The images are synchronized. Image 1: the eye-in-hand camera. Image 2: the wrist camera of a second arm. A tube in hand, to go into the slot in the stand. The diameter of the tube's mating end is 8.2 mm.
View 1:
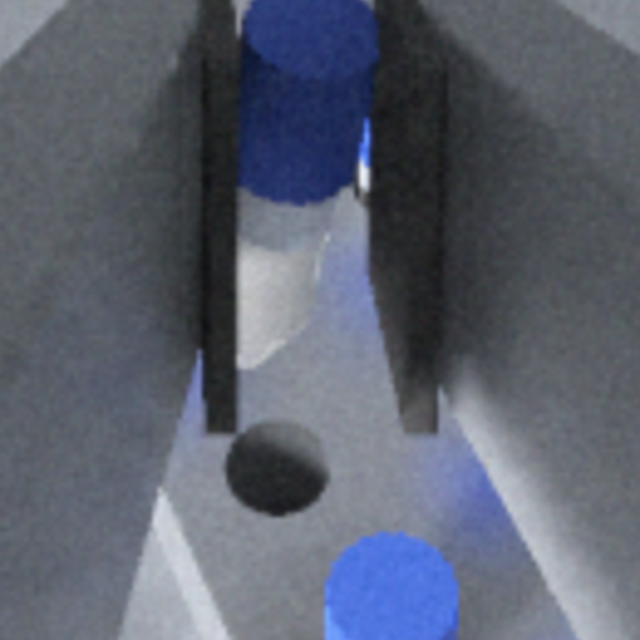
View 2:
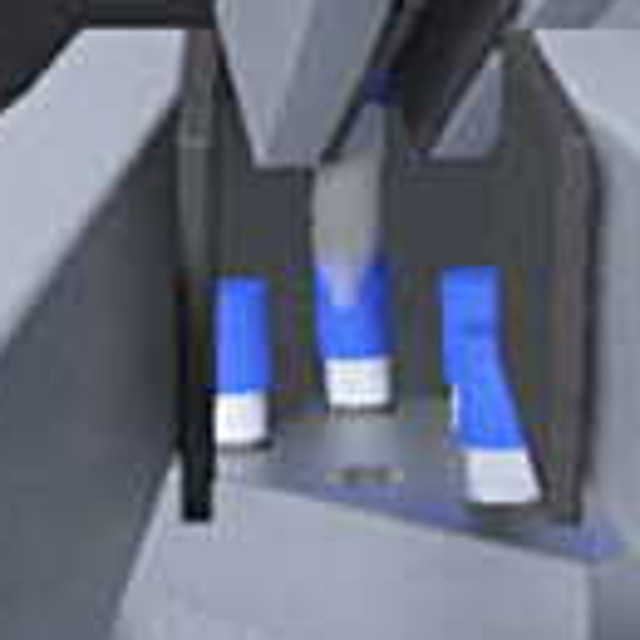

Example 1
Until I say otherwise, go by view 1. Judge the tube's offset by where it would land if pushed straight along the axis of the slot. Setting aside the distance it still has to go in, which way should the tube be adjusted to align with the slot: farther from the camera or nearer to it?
Farther

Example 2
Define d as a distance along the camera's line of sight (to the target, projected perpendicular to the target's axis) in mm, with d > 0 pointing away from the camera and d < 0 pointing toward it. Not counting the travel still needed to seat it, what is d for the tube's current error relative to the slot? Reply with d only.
-0.9

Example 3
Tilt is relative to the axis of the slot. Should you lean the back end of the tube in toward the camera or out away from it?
toward

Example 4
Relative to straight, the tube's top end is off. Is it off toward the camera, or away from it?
away

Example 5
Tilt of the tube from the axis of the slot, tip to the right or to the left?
Left

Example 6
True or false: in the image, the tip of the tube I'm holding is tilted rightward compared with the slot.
False

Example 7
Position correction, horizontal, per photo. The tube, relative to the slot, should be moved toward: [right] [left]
Right

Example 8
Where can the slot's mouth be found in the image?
[277, 467]

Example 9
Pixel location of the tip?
[248, 359]

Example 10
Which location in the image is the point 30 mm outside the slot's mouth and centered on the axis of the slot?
[268, 295]

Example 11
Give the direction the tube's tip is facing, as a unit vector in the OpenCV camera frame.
[-0.11, 0.71, 0.70]

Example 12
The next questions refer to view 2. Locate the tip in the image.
[343, 307]

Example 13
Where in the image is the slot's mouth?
[362, 476]

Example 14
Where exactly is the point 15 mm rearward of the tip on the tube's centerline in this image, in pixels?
[347, 184]

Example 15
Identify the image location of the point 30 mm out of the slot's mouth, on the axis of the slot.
[350, 236]

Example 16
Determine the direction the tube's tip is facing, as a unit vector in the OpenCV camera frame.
[-0.04, 1.00, -0.07]

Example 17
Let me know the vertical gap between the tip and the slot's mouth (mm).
21.6 mm

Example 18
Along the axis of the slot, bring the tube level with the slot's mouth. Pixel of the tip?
[351, 480]

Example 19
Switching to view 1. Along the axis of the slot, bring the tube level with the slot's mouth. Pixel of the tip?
[256, 478]

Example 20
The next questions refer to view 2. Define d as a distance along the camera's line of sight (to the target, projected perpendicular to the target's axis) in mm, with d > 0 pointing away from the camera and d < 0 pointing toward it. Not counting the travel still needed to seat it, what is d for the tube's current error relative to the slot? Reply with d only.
-1.7

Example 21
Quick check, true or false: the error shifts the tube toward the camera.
True
